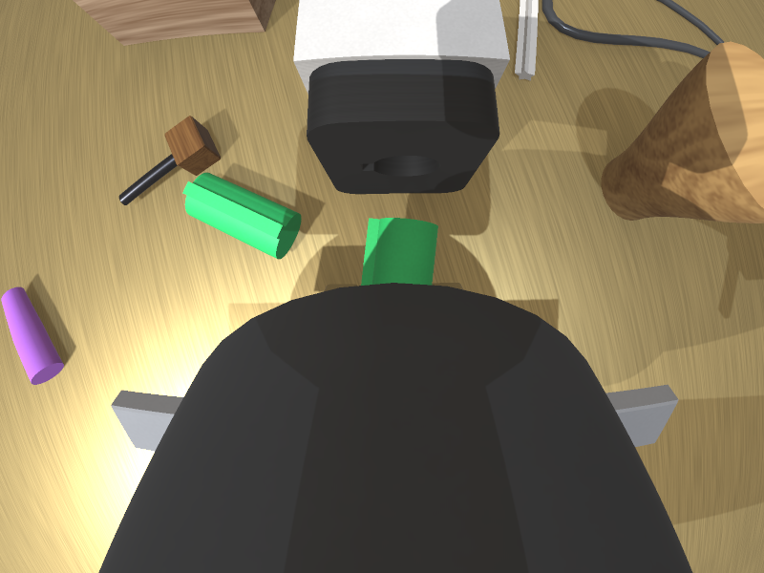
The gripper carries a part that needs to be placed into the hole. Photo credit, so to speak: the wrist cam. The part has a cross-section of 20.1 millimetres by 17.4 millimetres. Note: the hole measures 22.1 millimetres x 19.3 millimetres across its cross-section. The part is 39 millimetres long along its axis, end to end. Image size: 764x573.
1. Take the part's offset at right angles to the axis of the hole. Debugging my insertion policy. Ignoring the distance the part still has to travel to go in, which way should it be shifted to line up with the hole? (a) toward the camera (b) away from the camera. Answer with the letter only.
a
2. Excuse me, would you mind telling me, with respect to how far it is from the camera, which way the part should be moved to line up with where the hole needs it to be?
Nearer the camera
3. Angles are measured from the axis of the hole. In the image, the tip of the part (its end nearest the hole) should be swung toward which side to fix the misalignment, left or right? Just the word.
left
